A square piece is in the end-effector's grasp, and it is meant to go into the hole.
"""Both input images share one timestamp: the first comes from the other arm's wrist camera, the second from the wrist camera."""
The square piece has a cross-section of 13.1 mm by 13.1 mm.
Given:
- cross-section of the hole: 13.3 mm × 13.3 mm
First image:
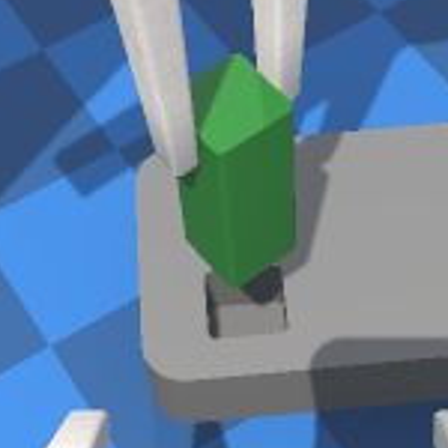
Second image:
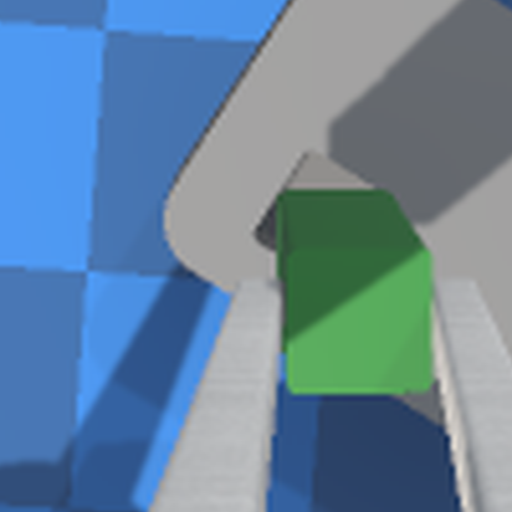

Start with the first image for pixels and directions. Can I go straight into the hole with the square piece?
No. Turn the square piece 33° clockwise, as seen from its tail end. Then guide it straight in.
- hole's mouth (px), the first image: (245,301)
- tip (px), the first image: (240,241)
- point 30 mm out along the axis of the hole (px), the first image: (236,199)
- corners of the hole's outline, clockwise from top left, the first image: (203,271), (281,264), (288,332), (208,339)
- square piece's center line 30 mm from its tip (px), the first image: (230,122)
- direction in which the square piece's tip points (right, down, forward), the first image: [0.04, 0.56, 0.83]
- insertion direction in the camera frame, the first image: [0.04, 0.56, 0.83]
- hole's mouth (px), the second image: (324,220)
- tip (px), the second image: (335,248)
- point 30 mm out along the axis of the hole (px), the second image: (341,269)
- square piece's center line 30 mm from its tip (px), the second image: (356,310)
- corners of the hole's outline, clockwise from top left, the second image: (308,146), (399,203), (341,294), (249,237)
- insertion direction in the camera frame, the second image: [-0.06, -0.06, 1.00]
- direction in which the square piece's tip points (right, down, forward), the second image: [-0.06, -0.06, 1.00]
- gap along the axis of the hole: 18.4 mm
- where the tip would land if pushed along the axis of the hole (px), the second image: (325,220)
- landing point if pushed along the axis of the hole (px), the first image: (245,301)
